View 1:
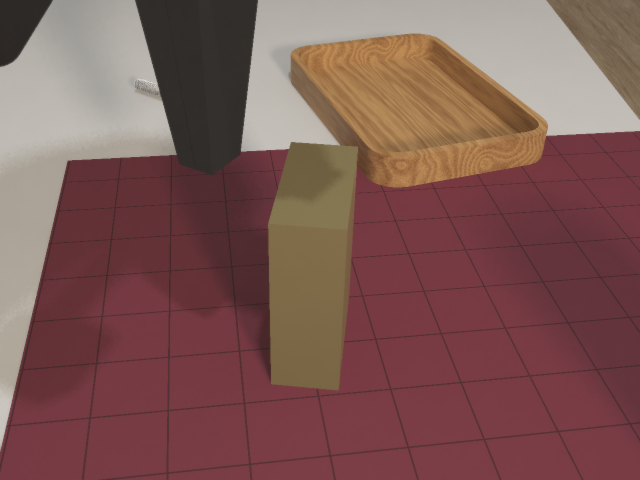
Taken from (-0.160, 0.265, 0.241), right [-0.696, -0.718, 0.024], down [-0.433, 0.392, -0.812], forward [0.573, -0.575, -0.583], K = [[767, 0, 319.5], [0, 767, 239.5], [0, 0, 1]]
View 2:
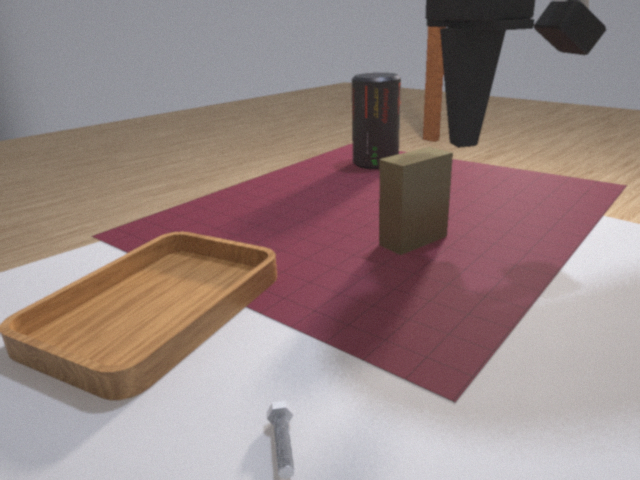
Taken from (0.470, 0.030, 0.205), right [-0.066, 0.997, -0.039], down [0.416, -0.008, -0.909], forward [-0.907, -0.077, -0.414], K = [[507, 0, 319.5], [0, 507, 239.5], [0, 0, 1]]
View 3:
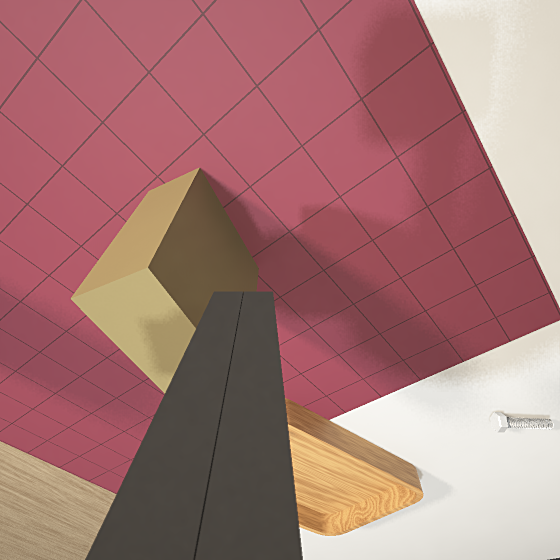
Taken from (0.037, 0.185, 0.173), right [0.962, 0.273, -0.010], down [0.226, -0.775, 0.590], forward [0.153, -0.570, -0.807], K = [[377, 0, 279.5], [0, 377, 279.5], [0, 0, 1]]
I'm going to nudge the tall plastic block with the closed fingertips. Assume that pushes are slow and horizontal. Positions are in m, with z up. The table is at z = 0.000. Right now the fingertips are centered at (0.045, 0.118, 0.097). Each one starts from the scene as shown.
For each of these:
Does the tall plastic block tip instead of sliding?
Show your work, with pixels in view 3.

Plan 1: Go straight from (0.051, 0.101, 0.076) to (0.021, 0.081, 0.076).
Center of mass: (191, 279)
Path: (255, 312) to (163, 335)
The push is 0.076 m up, and the edge of the base is 0.015 m past the center of mass.
Tipping takes table friction over about 0.2, and most tables have more.
Answer: Yes

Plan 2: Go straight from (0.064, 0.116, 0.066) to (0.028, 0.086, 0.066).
Center of mass: (191, 279)
Path: (304, 271) to (190, 312)
The push is 0.066 m up, and the edge of the base is 0.014 m past the center of mass.
Tipping takes table friction over about 0.2, and most tables have more.
Answer: Yes

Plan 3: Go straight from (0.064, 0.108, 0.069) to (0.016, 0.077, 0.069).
Center of mass: (191, 279)
Path: (297, 294) to (152, 328)
The push is 0.069 m up, and the edge of the base is 0.015 m past the center of mass.
Tipping takes table friction over about 0.2, and most tables have more.
Answer: Yes

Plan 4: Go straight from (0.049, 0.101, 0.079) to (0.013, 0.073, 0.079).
Center of mass: (191, 279)
Path: (249, 317) to (134, 352)
The push is 0.079 m up, and the edge of the base is 0.015 m past the center of mass.
Tipping takes table friction over about 0.2, and most tables have more.
Answer: Yes
